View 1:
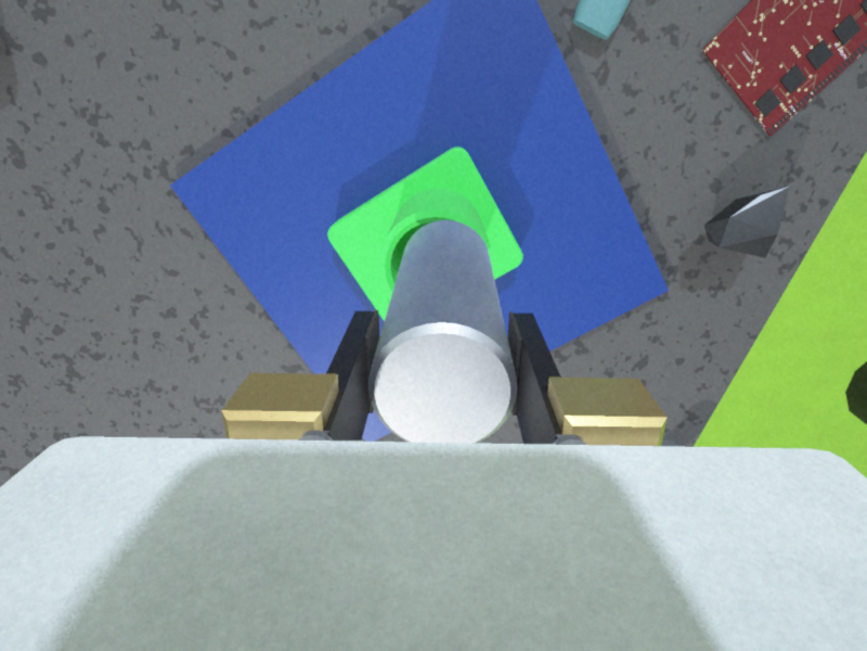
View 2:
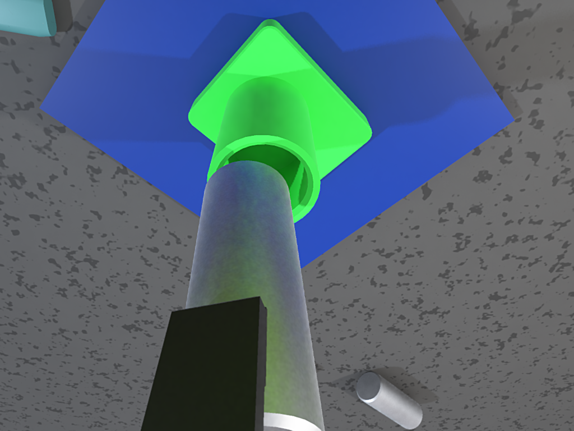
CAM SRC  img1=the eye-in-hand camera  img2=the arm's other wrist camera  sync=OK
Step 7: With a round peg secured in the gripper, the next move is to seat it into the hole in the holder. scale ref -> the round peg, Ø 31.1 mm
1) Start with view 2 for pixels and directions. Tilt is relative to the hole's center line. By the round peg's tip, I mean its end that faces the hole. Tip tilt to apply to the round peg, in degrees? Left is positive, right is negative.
-3°
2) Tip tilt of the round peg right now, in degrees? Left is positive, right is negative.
+3°
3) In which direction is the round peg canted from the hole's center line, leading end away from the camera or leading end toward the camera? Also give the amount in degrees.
0°
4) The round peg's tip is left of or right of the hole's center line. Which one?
left
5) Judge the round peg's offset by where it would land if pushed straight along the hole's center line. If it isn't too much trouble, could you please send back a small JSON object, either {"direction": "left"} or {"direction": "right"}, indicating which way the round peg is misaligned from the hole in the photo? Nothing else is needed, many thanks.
{"direction": "left"}
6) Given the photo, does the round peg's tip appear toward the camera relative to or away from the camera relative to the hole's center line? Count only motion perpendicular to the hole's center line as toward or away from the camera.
toward
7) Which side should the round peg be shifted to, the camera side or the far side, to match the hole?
The far side, 2 mm.
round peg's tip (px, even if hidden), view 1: (446, 262)
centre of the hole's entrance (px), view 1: (436, 268)
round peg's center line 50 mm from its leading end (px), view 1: (444, 319)
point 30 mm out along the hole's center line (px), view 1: (434, 293)
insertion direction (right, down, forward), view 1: [0.02, -0.38, 0.93]
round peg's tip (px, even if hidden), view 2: (247, 195)
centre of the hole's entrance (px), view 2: (263, 186)
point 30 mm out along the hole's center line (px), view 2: (261, 237)
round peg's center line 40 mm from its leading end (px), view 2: (246, 275)
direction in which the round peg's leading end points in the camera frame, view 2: [-0.07, -0.62, 0.78]
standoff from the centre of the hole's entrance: 9 mm
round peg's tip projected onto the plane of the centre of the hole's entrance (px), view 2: (248, 181)
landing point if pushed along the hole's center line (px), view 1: (446, 255)
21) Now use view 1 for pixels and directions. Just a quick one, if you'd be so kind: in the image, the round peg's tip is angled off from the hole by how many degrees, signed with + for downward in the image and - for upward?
-3°
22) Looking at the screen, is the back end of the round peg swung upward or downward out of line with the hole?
downward
